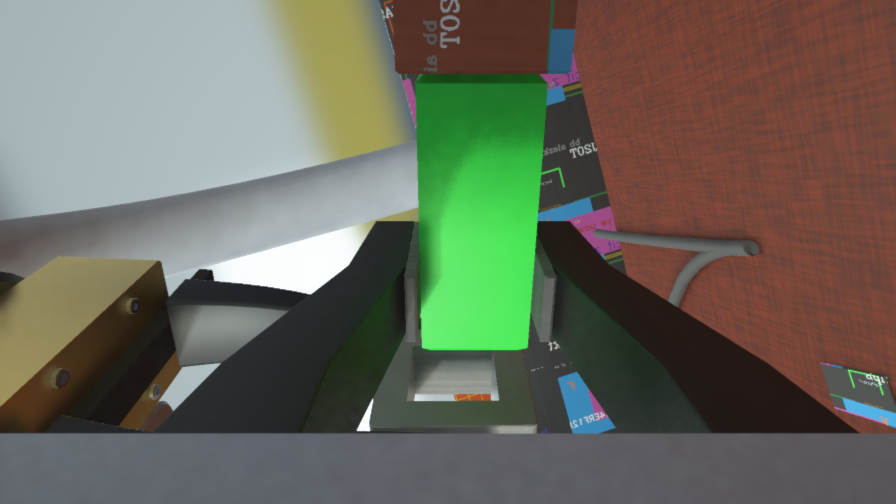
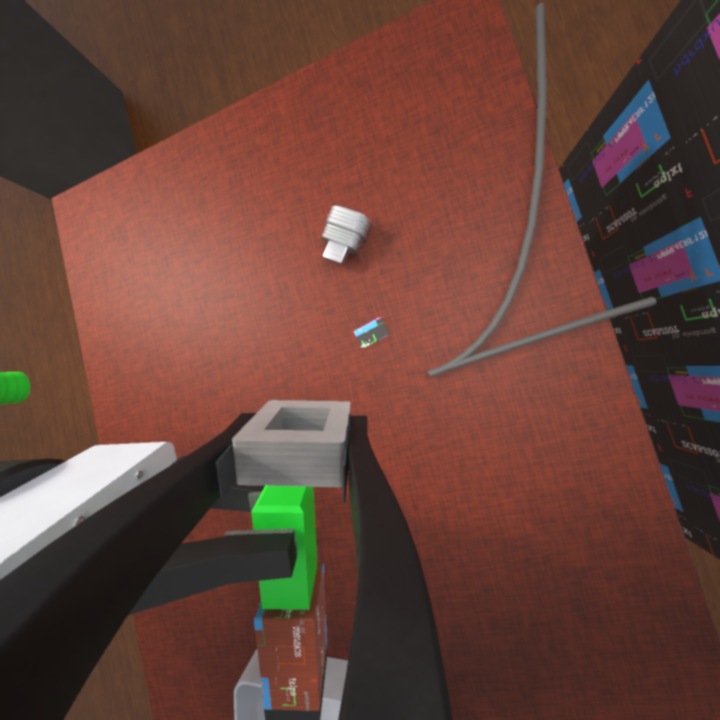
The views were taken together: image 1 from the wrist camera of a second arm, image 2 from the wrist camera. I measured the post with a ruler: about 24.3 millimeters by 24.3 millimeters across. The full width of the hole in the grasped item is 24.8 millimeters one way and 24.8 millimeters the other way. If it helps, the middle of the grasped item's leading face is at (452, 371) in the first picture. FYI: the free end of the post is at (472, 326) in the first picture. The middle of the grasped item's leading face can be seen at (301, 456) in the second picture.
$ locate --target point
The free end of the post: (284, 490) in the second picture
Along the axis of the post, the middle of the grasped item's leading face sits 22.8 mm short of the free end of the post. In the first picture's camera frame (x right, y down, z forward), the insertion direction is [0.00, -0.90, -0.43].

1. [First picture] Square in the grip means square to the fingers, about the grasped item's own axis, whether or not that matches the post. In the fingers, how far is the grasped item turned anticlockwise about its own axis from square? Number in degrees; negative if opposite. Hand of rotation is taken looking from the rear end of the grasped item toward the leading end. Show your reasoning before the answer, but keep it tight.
Across its leading end, its midline runs from (377, 371) to (527, 370)
Square in the fingers, that would run from (377, 371) to (527, 370)
So it's rolled about 0°
=> 0

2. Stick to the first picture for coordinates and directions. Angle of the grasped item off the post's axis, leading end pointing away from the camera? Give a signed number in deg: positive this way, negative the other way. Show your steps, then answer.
Leading end at (452, 371)
10 mm back along its center line: (452, 397)
If it were straight, that would be at (452, 398)
The difference has a component of 0.3 px further from the camera
At about 2.27 px/mm, that's 0.3 / 2.27 = 0.1 mm
Its rear end leans asin(0.1 / 10) = 1° that way, so its leading end points nearer to the camera
=> -1

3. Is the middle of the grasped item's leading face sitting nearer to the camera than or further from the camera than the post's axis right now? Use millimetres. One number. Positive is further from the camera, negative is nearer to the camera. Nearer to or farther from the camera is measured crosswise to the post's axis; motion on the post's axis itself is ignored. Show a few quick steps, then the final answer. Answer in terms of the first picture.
The first picture: leading end at (452, 371), post at (472, 326)
The second picture: leading end at (301, 456), post at (284, 490)
Let g be the gap along the axis, d the offset away from the first picture's camera, and s the offset to the right in the first picture
s ≈ -5.2 mm
In the first picture it looks 13.1 mm out along the axis: 0.84 g - 0.55 d - 0.01 s = 13.1
In the second picture it looks 9.0 mm across the axis (right is positive): 0.96 d + 0.29 s = 9.0
Solving: g = 22.7 mm, d = 10.9 mm
=> 10.9

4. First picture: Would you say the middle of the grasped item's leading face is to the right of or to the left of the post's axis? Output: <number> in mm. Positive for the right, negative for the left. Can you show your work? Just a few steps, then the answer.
Leading end at (452, 371), post at (472, 326)
Gap along the axis ≈ 22.8 mm
Pushed straight on, it lands at (452, 303)
Its miss has a component of 19.7 px to the left
Scale that way ≈ 3.82 px/mm
Offset = 19.7 / 3.82 = 5.2 mm
=> -5.2
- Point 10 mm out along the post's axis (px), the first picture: (471, 358)
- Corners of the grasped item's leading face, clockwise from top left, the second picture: (271, 433), (350, 435), (344, 487), (234, 485)
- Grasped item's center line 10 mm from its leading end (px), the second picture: (301, 436)
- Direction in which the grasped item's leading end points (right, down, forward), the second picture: [-0.01, 0.98, 0.21]
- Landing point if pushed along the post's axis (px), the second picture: (304, 497)

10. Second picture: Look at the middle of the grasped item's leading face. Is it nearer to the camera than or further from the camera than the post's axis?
Nearer

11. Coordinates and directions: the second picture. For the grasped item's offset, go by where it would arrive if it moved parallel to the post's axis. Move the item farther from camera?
Yes
